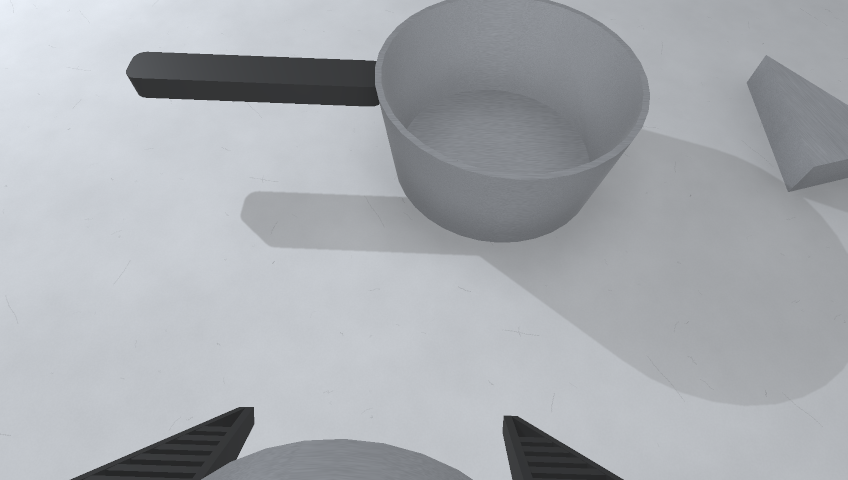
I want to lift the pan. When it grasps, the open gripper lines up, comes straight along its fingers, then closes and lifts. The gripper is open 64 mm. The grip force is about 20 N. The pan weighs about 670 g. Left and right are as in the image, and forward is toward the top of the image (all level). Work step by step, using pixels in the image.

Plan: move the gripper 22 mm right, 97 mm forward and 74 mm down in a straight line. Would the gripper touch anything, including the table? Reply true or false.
Path of the gripper's tip: (378, 419) to (443, 247)
Height above the table: 119 mm to 46 mm
Nothing is in the way.
Answer: false
